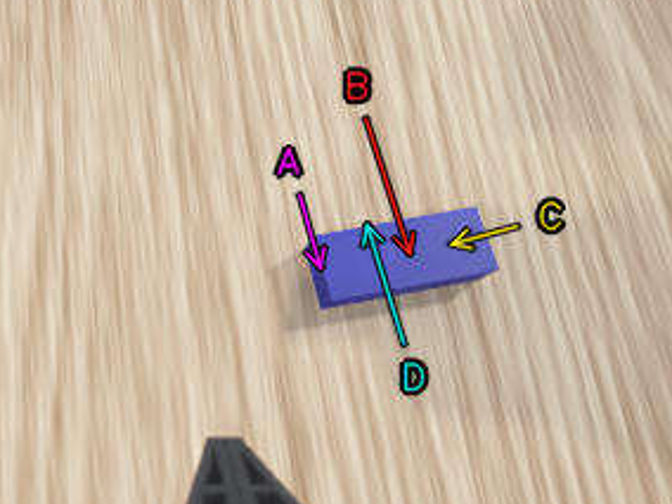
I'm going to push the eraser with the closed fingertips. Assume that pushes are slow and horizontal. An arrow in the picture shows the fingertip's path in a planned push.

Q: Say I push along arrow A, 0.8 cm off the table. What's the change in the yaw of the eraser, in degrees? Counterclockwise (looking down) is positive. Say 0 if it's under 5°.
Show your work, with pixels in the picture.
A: The push goes from (299, 194) to (320, 267).
In the picture, it goes mostly down.
The center of mass is at (398, 258).
The push's line passes left of the center of mass.
Pushing down, left of the center of mass, turns it counterclockwise.
Answer: 25
